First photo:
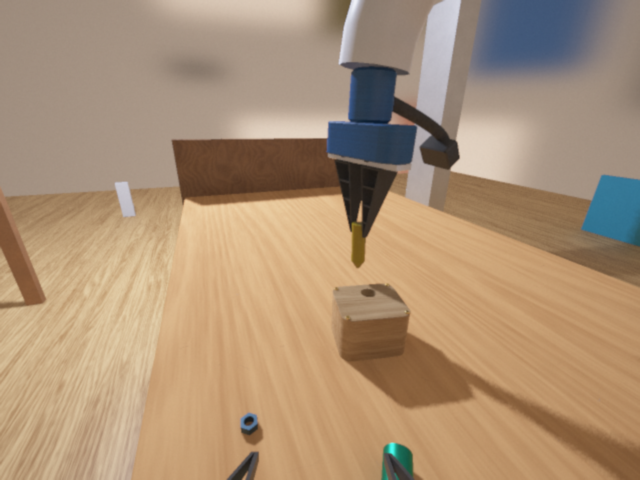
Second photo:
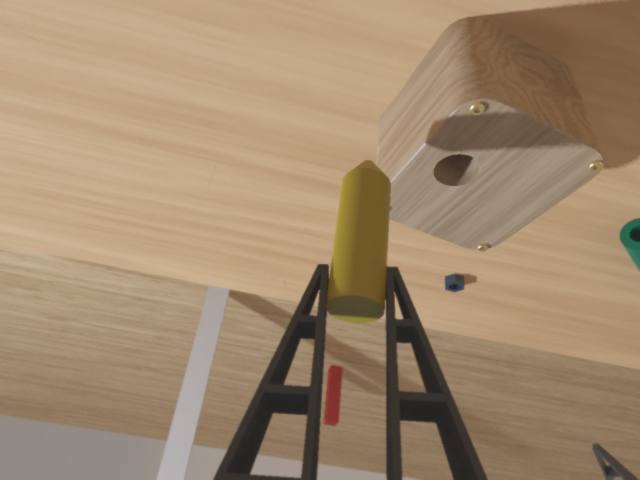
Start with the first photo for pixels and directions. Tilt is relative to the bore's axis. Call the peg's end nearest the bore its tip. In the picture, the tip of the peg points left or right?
right
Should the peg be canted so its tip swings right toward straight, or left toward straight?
Left
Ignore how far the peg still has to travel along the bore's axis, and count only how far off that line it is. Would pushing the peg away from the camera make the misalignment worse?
Yes
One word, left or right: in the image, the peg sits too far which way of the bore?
left
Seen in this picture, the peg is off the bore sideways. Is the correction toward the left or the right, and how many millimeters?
Toward the right, 14.3 mm
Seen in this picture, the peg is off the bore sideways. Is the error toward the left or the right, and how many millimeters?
Toward the left, 14.3 mm
